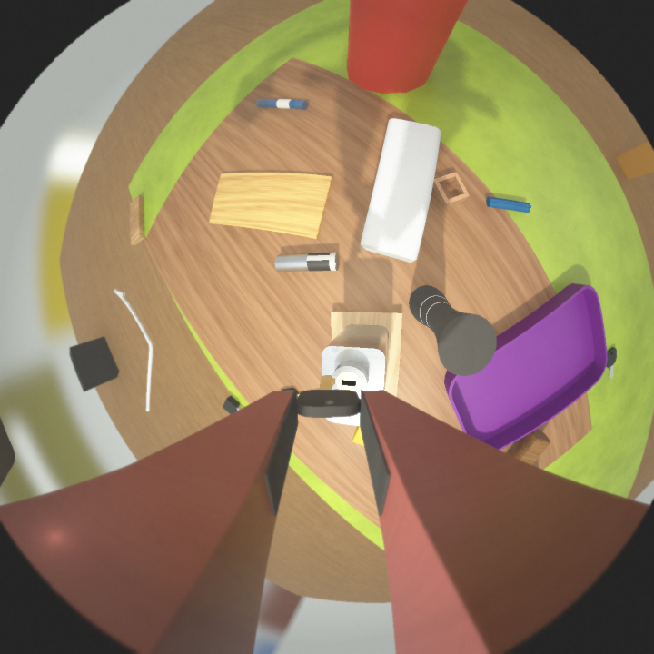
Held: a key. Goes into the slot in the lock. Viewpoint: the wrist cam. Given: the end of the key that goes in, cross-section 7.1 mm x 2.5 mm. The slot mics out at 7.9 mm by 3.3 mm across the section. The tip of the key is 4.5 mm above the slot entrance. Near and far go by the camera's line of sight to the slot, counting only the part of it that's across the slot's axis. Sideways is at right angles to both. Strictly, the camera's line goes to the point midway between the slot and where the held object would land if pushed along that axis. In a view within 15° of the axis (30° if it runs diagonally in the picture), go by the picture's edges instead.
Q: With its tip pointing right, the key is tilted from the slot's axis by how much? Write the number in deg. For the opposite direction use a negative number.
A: -8

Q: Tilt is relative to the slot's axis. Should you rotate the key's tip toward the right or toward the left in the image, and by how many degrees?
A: Toward the right, 8°

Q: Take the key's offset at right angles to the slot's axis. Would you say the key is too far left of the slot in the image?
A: Yes

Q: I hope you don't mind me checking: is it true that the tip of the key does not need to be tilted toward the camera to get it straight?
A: No
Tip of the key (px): (328, 377)
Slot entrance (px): (348, 383)
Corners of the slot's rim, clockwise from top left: (341, 379), (355, 380), (355, 386), (341, 385)
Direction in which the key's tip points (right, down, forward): [0.03, 0.02, 1.00]
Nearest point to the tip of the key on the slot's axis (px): (346, 386)
